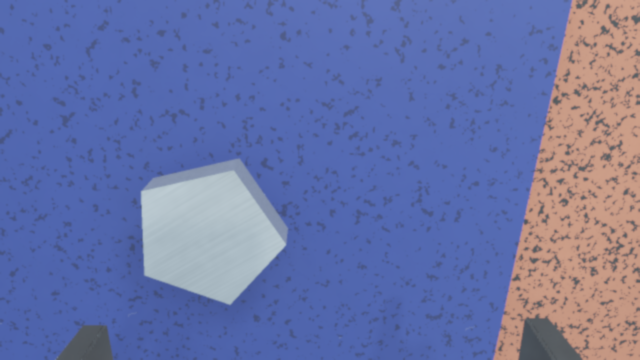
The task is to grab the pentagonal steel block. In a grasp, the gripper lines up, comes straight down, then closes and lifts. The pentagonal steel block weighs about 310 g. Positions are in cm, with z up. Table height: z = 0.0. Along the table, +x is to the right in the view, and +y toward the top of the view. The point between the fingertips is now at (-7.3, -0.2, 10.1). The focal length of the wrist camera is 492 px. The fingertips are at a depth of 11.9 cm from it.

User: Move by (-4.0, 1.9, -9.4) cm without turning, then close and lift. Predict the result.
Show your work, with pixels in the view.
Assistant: Open fingertips: (95, 156) and (338, 153)
Their height above the table: 0.7 cm
Way in: clear.
The fingers overlap it by 0.9 cm from their tips.
They meet a corner or a slope.
That's too steep for friction to hold.
Answer: It slips out as the fingers close.

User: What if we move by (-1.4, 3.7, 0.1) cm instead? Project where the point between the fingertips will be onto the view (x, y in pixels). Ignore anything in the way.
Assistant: (248, 205)

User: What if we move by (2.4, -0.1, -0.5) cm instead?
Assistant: (412, 332)

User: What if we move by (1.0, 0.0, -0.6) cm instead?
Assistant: (356, 329)
